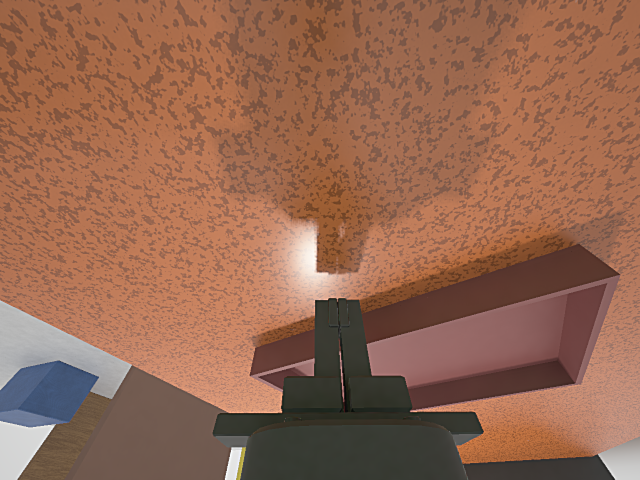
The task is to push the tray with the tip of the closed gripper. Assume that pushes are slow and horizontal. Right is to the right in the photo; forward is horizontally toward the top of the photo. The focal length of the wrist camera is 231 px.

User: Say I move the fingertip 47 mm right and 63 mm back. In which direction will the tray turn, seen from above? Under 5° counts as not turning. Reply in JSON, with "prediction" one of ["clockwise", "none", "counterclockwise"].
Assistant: {"prediction": "none"}

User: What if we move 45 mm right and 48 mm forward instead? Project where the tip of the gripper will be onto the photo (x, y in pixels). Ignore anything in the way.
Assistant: (457, 231)
